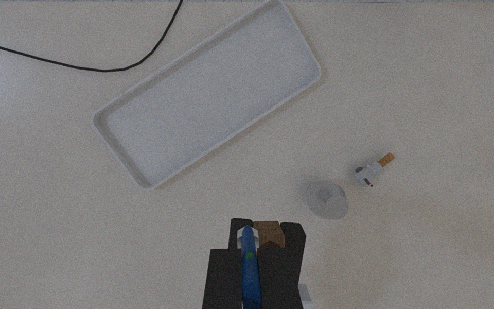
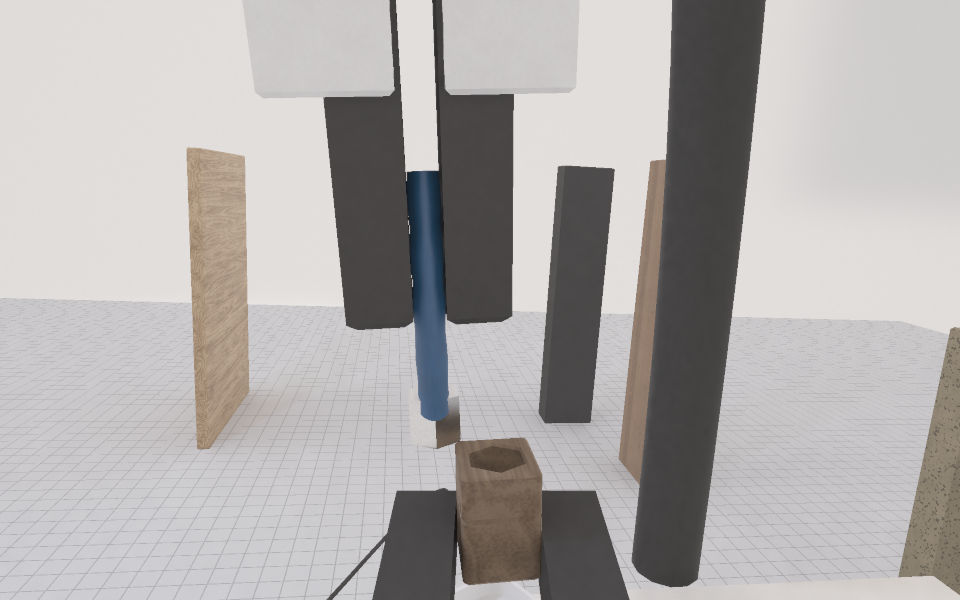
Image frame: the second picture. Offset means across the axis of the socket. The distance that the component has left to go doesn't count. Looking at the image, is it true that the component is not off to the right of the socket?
Yes
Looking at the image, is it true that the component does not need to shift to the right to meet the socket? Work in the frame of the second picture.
No
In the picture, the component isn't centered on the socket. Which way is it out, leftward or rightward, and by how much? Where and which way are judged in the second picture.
Leftward, 13.1 mm
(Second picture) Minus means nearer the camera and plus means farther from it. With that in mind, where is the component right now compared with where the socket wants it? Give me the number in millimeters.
+9.0 mm
